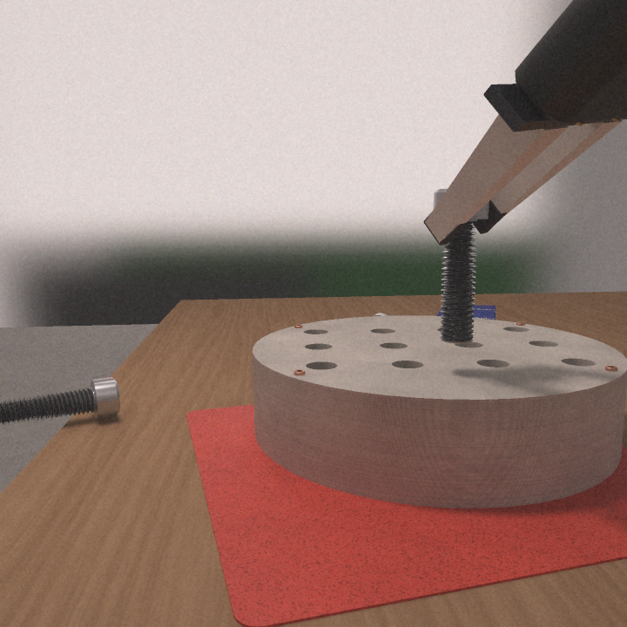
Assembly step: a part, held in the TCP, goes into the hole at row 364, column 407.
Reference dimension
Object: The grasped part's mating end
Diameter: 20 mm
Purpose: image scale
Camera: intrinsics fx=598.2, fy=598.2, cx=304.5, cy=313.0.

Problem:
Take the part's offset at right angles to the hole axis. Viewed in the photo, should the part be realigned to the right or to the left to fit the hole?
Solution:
Left
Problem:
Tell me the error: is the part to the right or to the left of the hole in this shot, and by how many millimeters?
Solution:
To the right, 29.1 millimeters
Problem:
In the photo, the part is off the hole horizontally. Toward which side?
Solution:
The right side
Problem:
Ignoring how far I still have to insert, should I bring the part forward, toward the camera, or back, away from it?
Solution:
I should bring it back.
